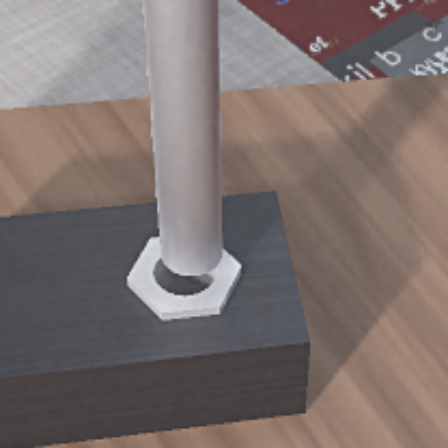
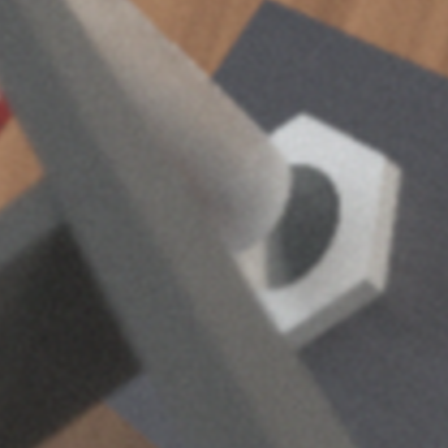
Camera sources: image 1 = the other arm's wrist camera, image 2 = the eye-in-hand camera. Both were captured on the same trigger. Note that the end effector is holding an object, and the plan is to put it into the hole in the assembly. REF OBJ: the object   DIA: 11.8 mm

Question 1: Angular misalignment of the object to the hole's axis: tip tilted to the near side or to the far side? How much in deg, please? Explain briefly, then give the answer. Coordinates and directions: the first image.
If it were straight, the object would be seen about 41° from end-on
It's seen about 39° from end-on
Its rear end leans 41 - 39 = 2° to the near side, so its tip points to the far side
So: far side, 2 degrees
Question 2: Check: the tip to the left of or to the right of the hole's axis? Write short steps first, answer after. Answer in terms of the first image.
Tip at [191, 252], hole at [184, 271]
Gap along the axis ≈ 4.6 mm
Pushed straight in, it lands at [192, 267]
Its miss has a component of 7.5 px right
Scale that way ≈ 5.22 px/mm
Offset = 7.5 / 5.22 = 1.4 mm
So: right
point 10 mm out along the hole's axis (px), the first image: [183, 237]
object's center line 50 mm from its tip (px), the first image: [183, 58]
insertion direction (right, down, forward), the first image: [-0.08, 0.63, 0.77]
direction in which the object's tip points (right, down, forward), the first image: [-0.08, 0.60, 0.79]
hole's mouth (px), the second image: [282, 226]
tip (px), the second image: [232, 197]
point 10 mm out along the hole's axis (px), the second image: [208, 160]
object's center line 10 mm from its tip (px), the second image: [161, 128]
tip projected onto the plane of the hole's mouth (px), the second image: [265, 227]
